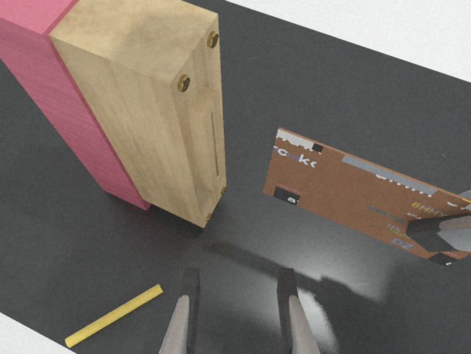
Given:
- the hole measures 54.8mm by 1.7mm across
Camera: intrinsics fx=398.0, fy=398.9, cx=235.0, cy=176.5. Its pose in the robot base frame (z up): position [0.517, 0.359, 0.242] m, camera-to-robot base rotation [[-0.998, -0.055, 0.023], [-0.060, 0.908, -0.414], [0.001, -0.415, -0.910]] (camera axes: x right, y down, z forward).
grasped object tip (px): (269, 164)
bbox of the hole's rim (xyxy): [211, 110, 219, 178]
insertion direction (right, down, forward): [-0.90, -0.40, 0.18]
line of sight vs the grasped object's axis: 85.8 degrees
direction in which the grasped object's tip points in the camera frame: [-0.92, -0.37, 0.14]
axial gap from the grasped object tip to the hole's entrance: 22.1 mm
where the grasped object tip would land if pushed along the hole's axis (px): (221, 143)
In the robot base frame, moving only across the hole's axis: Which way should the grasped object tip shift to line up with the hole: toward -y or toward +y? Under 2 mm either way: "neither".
+y
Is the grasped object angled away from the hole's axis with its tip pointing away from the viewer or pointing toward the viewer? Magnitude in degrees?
toward, 2.4 degrees
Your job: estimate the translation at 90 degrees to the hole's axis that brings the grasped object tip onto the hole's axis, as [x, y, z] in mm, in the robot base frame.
[1.7, 4.2, 2.4]
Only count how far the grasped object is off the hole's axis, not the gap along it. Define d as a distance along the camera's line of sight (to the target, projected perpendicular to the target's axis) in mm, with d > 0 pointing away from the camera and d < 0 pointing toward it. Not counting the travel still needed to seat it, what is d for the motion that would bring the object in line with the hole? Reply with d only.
-4.2
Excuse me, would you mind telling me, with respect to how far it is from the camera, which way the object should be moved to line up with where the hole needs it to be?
Nearer the camera
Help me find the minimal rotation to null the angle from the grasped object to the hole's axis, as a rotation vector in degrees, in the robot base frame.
[1, 1, -2]
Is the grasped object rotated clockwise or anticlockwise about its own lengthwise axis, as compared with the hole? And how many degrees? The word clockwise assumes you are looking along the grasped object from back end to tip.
clockwise, 2.2 degrees
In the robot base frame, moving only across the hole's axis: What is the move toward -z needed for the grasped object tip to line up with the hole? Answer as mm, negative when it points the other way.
-2.4
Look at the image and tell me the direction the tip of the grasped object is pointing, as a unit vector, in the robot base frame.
[0.94, -0.34, 0.02]
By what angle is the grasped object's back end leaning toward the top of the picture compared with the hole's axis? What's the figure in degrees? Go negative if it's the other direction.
+1.6
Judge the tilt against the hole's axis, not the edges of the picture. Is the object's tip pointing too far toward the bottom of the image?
Yes
